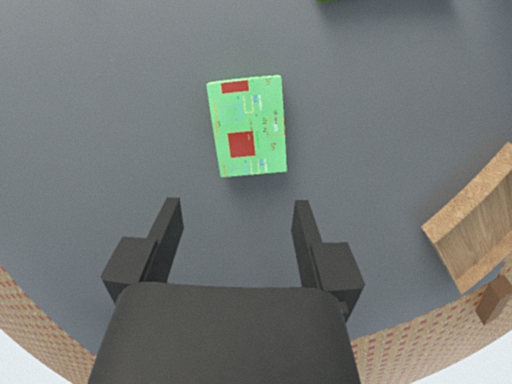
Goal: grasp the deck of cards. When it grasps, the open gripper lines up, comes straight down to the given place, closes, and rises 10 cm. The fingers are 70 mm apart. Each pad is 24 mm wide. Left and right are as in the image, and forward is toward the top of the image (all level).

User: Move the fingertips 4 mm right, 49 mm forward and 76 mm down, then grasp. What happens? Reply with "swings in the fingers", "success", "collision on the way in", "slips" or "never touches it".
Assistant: success

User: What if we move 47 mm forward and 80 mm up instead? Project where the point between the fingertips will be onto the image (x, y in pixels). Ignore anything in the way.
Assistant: (216, 238)

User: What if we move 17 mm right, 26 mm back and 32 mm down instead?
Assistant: (261, 218)

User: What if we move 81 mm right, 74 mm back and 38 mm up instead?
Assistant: (350, 322)

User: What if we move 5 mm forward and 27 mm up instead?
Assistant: (234, 235)

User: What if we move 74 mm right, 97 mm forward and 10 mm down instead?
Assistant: (366, 57)

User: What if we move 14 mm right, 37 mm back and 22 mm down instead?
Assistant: (258, 236)

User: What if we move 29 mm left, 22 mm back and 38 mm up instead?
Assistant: (185, 282)
